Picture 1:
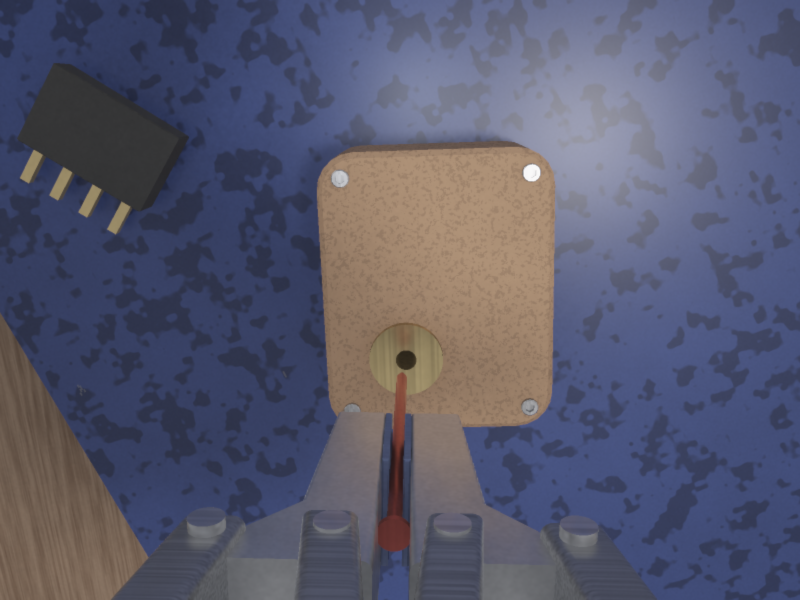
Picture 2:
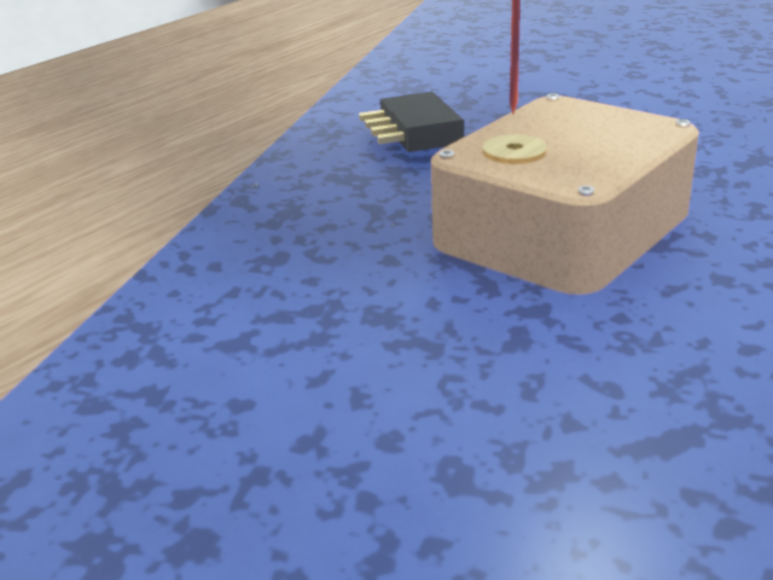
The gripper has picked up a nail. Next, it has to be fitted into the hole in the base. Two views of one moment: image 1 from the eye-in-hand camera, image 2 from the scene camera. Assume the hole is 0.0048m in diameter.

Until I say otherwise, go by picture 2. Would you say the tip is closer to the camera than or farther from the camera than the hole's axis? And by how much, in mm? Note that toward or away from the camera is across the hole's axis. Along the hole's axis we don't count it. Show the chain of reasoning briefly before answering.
Picture 2: tip at (513, 114), hole at (514, 146)
Picture 1: tip at (402, 372), hole at (406, 360)
Let g be the gap along the axis, d the offset away from picture 2's camera, and s the offset to the right in picture 2
s ≈ -0.6 mm
In picture 2 it looks 8.2 mm out along the axis: 0.93 g + 0.37 d = 8.2
In picture 1 it looks 2.8 mm out along the axis: 0.32 g - 0.76 d - 0.56 s = 2.8
Solving: g = 8.7 mm, d = 0.4 mm
Final answer: 0.4 mm farther
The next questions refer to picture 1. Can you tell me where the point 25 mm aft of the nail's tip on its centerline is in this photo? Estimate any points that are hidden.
(399, 417)
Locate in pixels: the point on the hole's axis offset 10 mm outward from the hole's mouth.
(405, 375)
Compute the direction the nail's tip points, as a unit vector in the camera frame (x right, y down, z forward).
[0.02, -0.25, 0.97]
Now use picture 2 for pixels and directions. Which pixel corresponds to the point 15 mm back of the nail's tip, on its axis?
(514, 58)
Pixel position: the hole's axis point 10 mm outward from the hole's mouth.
(515, 110)
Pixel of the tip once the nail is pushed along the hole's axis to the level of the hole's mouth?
(512, 145)
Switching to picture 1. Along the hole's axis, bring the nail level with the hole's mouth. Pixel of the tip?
(402, 359)
